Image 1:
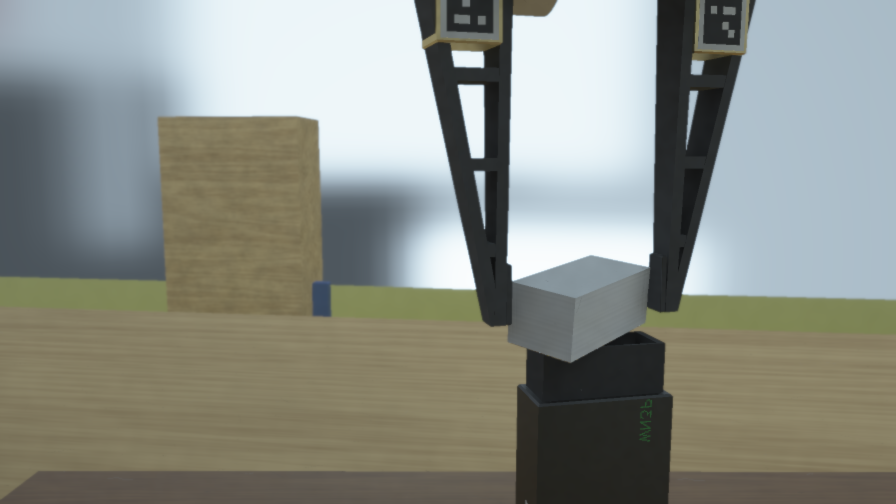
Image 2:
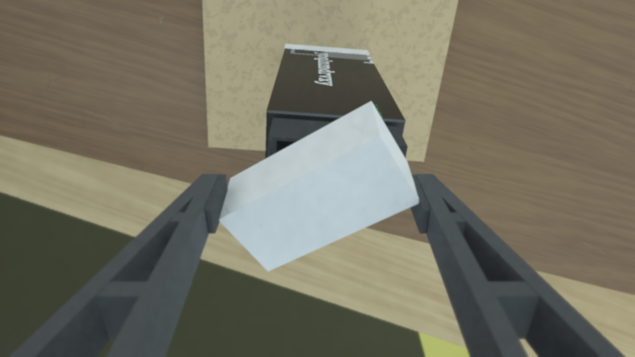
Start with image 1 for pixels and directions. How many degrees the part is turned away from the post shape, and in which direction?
36° counterclockwise
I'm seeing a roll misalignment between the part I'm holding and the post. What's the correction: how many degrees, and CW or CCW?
36° CW
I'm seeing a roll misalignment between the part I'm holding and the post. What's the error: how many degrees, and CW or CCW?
36° CCW
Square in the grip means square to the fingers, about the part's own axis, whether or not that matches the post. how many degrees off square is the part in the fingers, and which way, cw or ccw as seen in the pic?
32° ccw
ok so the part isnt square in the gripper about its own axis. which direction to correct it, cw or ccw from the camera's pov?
cw
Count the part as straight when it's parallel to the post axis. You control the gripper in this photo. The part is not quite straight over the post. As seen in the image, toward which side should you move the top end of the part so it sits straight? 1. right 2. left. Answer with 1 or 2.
2
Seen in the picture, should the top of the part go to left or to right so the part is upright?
left
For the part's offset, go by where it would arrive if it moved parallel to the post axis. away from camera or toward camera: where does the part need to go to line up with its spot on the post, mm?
away from camera, 2.1 mm
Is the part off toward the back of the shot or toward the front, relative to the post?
Toward the front
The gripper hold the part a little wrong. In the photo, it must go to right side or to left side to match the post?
Right side
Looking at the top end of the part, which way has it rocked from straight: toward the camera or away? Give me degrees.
Toward the camera, 6°
